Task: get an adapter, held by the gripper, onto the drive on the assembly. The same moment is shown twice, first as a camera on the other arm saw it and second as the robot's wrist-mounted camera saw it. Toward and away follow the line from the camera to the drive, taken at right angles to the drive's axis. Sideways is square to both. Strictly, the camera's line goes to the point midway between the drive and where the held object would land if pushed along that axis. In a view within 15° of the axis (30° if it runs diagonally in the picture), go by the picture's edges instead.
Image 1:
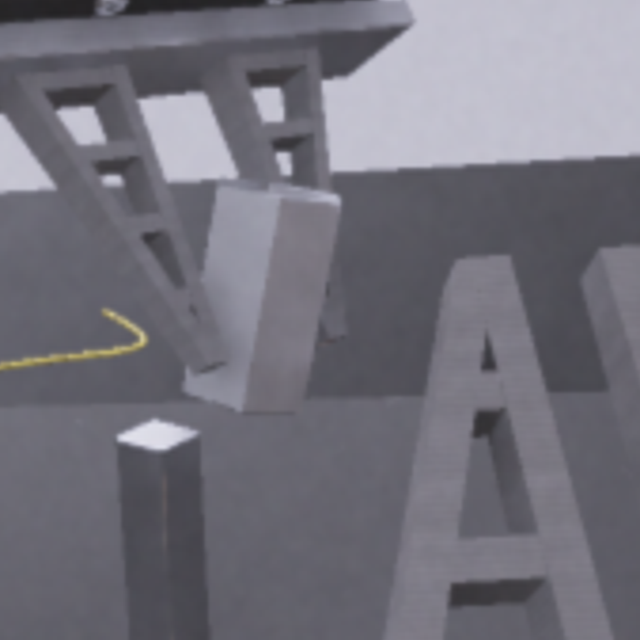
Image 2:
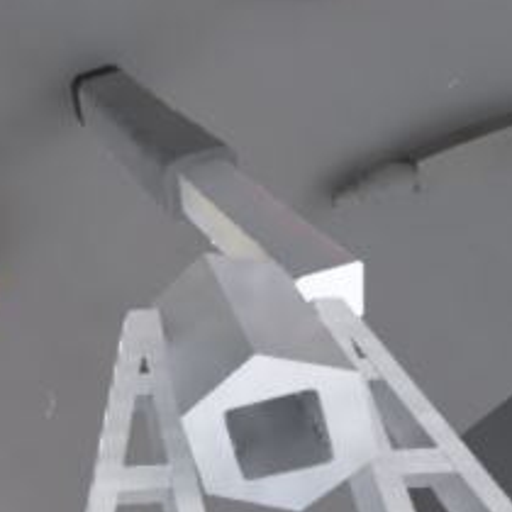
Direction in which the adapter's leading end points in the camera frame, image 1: [-0.13, 0.96, 0.23]
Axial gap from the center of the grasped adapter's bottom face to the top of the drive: 2.3 mm
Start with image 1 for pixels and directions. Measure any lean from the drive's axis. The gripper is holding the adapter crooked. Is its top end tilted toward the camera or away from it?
away
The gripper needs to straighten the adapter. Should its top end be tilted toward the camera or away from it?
toward
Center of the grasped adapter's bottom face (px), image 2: (222, 316)
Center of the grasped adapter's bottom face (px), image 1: (241, 395)
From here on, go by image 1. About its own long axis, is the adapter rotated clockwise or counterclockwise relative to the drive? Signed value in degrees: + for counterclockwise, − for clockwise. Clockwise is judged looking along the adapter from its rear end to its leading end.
7
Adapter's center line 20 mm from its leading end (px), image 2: (252, 380)
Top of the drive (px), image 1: (157, 435)
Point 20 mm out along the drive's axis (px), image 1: (150, 309)
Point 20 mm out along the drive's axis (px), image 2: (409, 367)
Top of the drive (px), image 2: (329, 297)
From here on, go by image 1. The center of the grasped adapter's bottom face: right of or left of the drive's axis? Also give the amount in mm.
13.3 mm right
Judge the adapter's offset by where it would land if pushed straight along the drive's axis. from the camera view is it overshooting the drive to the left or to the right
to the right
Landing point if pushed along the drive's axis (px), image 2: (216, 308)
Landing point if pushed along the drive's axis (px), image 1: (242, 409)
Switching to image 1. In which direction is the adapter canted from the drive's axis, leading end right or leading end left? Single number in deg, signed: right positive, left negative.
-12
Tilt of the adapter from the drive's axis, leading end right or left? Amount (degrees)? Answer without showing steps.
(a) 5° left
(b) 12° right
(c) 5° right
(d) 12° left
d
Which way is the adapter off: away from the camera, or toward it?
away
